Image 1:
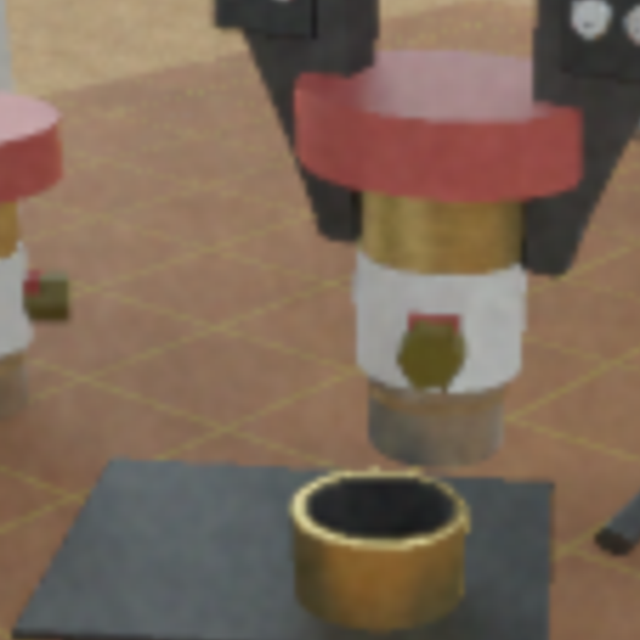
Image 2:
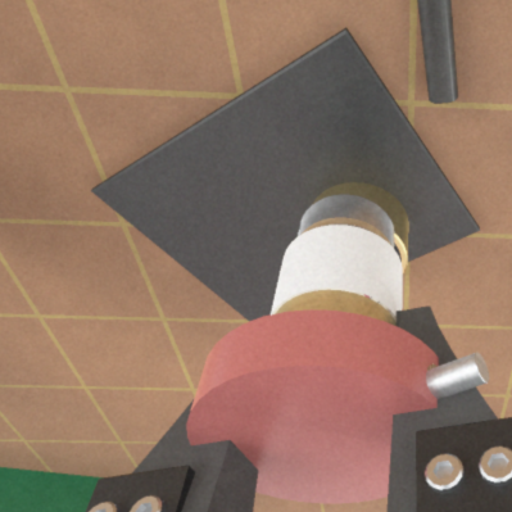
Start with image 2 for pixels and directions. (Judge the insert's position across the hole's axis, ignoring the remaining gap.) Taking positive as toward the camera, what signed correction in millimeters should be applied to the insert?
-15.6 mm
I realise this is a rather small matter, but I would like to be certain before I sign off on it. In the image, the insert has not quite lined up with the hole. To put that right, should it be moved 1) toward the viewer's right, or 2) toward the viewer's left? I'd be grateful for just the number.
1
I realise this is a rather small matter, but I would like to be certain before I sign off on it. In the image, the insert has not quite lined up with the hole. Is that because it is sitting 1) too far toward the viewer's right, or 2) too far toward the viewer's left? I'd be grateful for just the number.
2
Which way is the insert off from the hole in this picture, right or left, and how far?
Left, 2.7 mm
